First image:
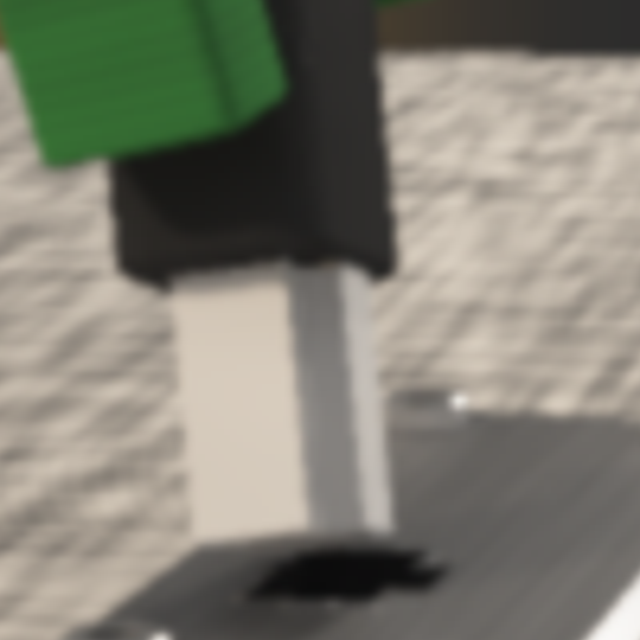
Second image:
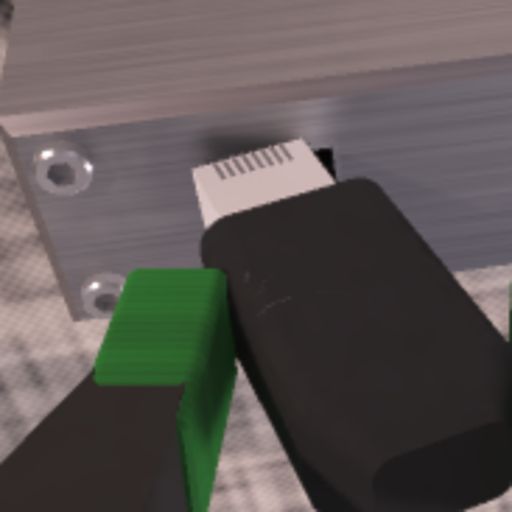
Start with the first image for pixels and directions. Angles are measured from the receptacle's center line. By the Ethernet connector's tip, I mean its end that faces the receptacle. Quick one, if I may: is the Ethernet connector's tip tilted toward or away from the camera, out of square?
Toward
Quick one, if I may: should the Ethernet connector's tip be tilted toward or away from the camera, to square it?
Away
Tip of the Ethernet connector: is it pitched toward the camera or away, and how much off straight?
Toward, 19°
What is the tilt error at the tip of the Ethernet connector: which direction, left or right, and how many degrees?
Right, 4°
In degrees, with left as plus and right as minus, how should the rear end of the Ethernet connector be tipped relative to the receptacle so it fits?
-4°
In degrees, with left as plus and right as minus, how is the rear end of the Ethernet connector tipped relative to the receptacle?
+4°
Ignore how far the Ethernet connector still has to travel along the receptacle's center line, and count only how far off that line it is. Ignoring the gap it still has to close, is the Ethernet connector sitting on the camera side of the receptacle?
Yes
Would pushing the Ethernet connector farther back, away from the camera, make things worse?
No
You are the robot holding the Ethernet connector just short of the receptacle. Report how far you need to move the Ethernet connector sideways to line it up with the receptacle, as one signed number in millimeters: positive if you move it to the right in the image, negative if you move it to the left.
+2.9 mm
